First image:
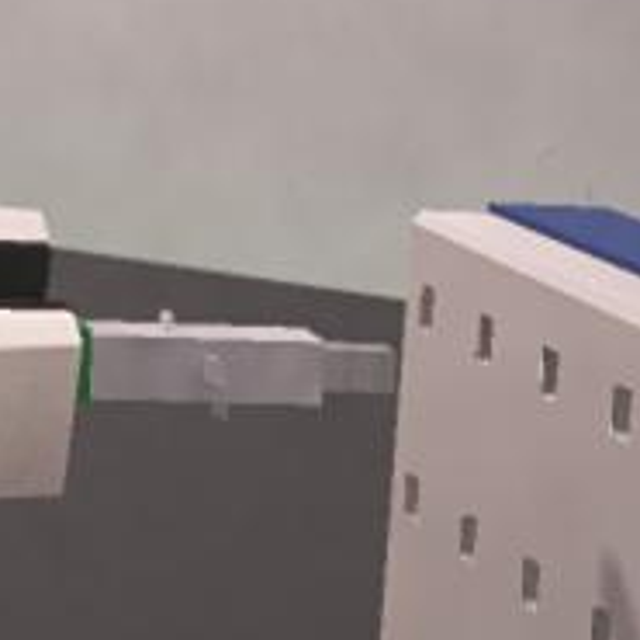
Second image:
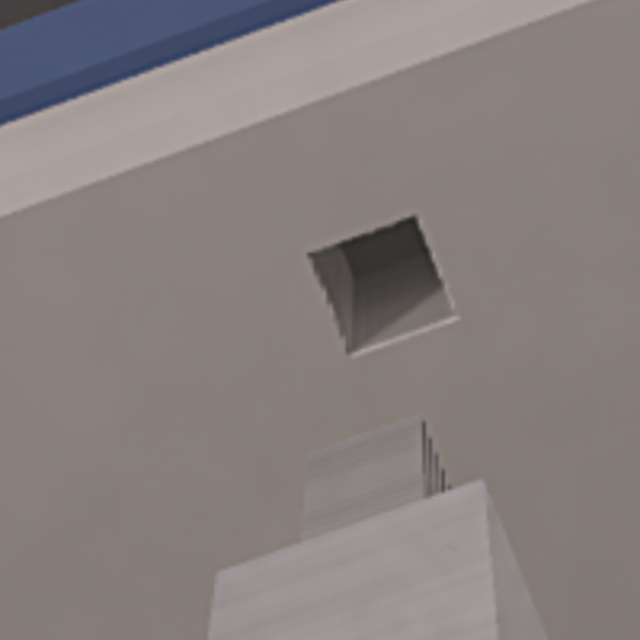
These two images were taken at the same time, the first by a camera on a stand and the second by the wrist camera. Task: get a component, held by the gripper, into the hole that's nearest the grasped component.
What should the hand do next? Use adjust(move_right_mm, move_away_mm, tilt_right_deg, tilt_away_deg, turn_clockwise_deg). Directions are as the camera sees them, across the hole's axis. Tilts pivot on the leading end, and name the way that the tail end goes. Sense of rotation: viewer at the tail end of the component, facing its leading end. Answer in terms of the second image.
adjust(-0.1, 0.0, 0, 0, 0)
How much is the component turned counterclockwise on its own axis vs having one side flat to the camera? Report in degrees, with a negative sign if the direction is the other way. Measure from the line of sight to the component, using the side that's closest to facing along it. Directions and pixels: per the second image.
21
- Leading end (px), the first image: (389, 368)
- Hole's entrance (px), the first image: (549, 373)
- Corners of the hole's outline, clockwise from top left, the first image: (544, 346), (558, 354), (554, 400), (539, 392)
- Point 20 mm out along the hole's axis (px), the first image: (362, 367)
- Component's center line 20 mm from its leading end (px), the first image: (198, 363)
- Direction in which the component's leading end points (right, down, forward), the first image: [0.97, -0.01, 0.26]
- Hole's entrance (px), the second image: (383, 286)
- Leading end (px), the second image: (385, 483)
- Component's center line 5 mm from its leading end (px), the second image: (385, 559)
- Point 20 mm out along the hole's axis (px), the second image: (383, 527)
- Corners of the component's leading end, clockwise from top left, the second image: (307, 451), (420, 410), (463, 516), (350, 555)
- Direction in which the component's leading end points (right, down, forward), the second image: [0.00, -0.17, 0.99]
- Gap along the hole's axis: 1.71 cm
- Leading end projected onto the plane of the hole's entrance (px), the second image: (385, 285)
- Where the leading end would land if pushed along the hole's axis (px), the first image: (549, 373)
